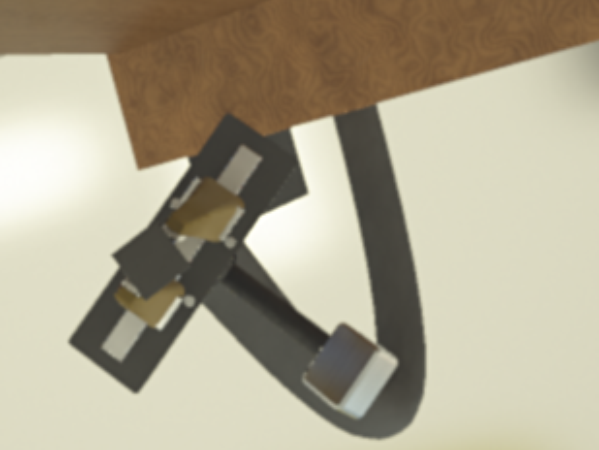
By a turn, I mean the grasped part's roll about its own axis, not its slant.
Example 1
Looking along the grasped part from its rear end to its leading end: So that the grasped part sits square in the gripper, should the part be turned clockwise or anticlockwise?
clockwise
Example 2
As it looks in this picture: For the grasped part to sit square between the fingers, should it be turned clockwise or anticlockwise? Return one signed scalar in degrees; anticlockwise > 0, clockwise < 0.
17
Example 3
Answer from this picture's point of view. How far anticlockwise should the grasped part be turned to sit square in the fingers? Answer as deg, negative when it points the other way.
17
